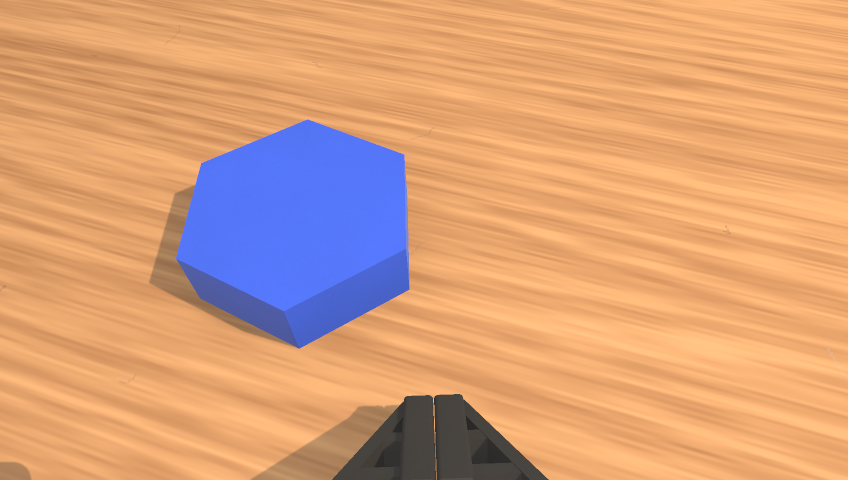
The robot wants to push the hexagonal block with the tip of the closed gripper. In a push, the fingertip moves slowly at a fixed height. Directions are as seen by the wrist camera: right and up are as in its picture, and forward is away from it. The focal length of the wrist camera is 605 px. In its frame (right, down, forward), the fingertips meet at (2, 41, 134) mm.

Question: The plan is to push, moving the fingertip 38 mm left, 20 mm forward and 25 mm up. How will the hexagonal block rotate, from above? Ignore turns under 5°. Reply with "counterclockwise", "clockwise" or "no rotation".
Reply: clockwise

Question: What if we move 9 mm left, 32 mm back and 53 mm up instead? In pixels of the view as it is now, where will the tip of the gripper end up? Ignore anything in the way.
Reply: (382, 165)

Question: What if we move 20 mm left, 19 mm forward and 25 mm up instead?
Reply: (353, 300)
